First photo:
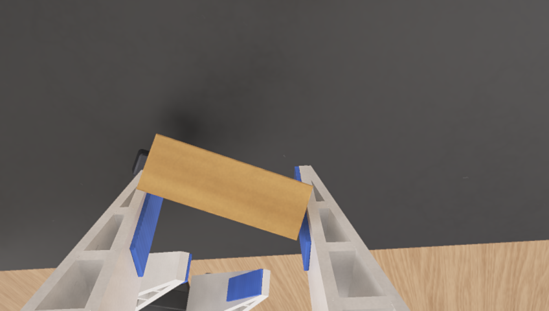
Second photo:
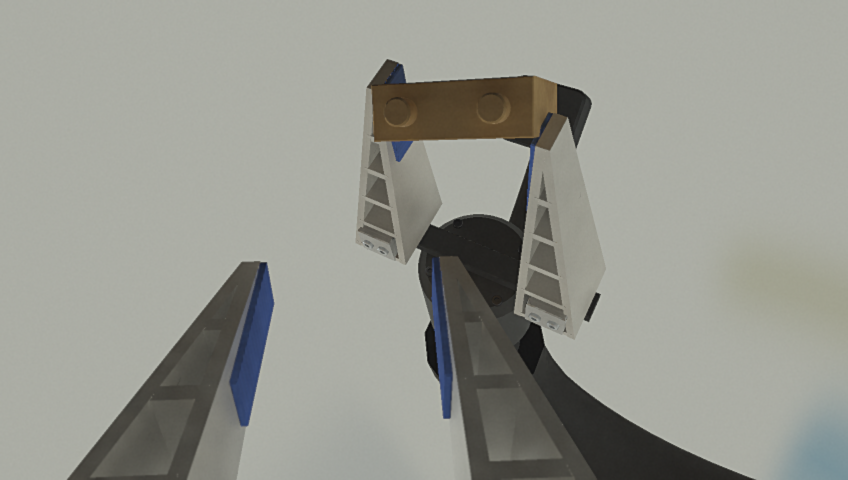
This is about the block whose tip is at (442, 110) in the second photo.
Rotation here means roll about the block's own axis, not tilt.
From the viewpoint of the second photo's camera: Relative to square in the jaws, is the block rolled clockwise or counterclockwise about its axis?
Counterclockwise
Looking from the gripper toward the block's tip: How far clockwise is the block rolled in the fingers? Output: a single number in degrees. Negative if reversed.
20
